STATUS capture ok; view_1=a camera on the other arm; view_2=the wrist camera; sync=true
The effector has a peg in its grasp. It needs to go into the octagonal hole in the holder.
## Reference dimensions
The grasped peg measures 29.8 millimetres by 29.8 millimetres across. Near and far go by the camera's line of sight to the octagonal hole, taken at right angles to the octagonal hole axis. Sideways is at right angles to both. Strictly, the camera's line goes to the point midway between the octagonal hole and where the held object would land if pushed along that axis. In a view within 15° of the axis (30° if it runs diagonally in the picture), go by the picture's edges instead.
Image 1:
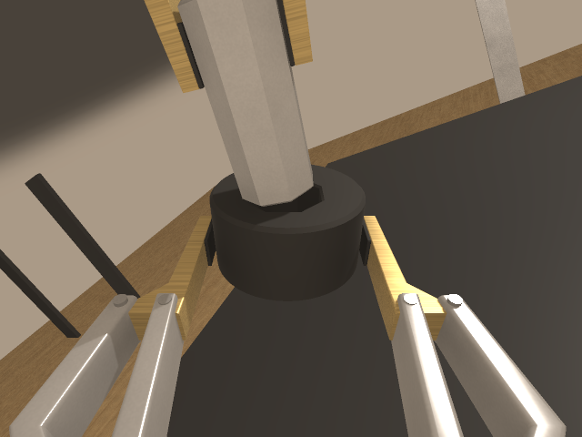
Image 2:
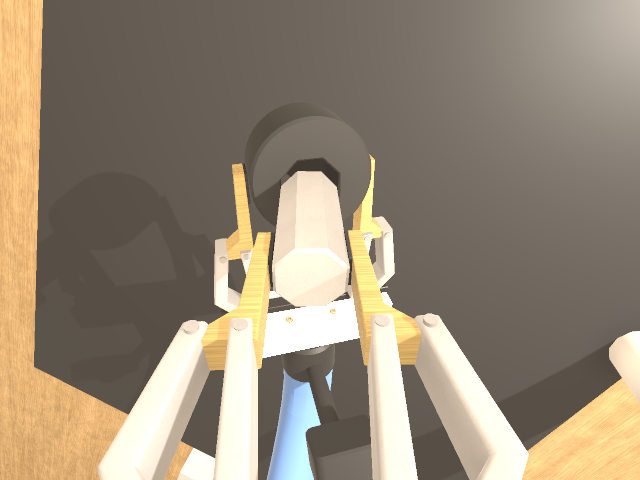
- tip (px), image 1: (278, 187)
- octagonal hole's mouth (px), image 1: (283, 192)
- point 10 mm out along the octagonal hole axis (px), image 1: (283, 171)
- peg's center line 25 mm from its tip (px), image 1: (263, 131)
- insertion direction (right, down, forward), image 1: [0.00, 0.86, 0.51]
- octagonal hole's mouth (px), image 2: (310, 188)
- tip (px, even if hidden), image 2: (308, 195)
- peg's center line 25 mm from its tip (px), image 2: (309, 219)
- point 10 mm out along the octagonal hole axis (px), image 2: (315, 196)
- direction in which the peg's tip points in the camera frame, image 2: [-0.03, -0.58, 0.82]
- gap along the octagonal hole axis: 3.6 mm
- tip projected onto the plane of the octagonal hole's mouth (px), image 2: (307, 193)
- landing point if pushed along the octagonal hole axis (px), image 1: (279, 195)

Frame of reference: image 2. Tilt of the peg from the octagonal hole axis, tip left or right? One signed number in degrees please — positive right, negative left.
+12

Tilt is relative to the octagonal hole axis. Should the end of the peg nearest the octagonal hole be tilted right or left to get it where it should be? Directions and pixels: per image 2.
left

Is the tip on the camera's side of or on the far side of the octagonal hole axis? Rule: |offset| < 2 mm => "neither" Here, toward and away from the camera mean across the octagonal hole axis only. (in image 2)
neither

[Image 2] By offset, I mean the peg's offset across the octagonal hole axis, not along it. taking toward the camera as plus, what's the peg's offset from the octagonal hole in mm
-1.3 mm

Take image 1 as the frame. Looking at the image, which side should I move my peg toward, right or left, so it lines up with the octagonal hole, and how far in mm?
Right, 2.2 mm

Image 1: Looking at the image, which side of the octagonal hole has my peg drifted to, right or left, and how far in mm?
Left, 2.2 mm
